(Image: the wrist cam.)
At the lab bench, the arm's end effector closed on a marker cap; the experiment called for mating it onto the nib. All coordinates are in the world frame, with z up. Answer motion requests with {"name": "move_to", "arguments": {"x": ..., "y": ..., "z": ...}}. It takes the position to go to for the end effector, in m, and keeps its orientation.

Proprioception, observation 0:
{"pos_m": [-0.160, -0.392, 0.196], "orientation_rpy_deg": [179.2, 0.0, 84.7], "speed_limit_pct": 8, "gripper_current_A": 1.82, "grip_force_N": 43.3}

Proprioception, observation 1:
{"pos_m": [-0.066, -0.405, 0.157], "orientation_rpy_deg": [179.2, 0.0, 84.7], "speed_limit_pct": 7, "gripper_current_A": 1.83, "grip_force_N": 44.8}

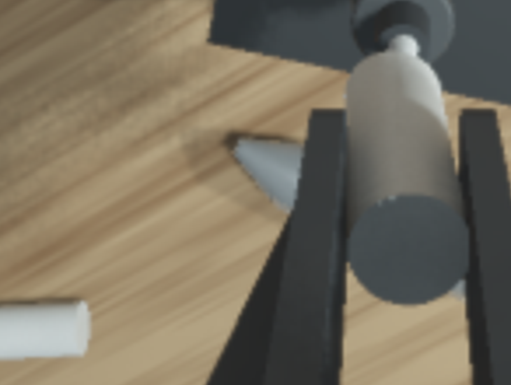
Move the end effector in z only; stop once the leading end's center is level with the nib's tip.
{"name": "move_to", "arguments": {"x": -0.066, "y": -0.405, "z": 0.147}}
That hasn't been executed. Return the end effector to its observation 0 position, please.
{"name": "move_to", "arguments": {"x": -0.160, "y": -0.392, "z": 0.196}}
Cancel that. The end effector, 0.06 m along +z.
{"name": "move_to", "arguments": {"x": -0.066, "y": -0.405, "z": 0.217}}
